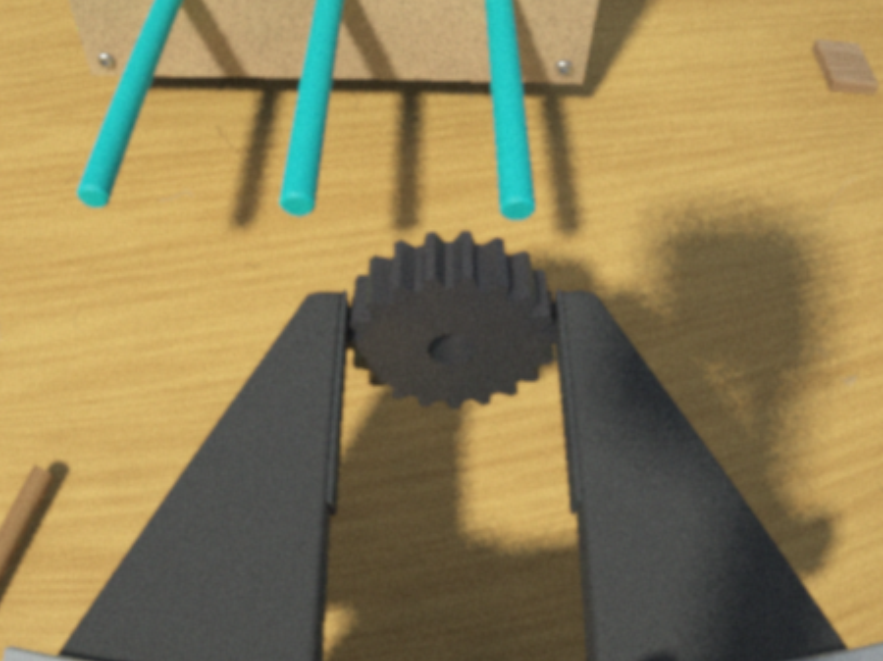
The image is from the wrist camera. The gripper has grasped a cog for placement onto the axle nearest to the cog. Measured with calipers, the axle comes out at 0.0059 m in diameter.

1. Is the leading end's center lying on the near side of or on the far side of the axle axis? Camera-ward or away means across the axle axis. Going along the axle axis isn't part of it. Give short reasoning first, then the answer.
Leading end at (451, 303), axle at (517, 211)
Gap along the axis ≈ 18.1 mm
Pushed straight on, it lands at (450, 206)
Its miss has a component of 8.5 px to the near side
Scale that way ≈ 4.02 px/mm
Offset = 8.5 / 4.02 = 2.1 mm
Answer: Near side

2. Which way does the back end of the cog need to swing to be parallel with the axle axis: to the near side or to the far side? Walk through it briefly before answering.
If it were straight, the cog would be seen about 57° from end-on
It's seen about 48° from end-on
Its back end leans 57 - 48 = 9° to the near side, so its leading end points to the far side
Answer: Far side

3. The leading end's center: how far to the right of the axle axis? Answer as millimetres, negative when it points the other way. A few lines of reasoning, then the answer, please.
Leading end at (451, 303), axle at (517, 211)
Gap along the axis ≈ 18.1 mm
Pushed straight on, it lands at (450, 206)
Its miss has a component of 67.2 px left
Scale that way ≈ 6.31 px/mm
Offset = 67.2 / 6.31 = 10.6 mm
Answer: -10.6

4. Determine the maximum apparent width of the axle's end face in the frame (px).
30 px

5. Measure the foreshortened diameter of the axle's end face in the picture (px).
19 px

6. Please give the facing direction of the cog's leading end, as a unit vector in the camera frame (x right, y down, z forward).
[0.00, -0.59, 0.81]

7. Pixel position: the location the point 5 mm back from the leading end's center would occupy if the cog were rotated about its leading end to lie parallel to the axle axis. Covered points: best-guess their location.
(452, 332)
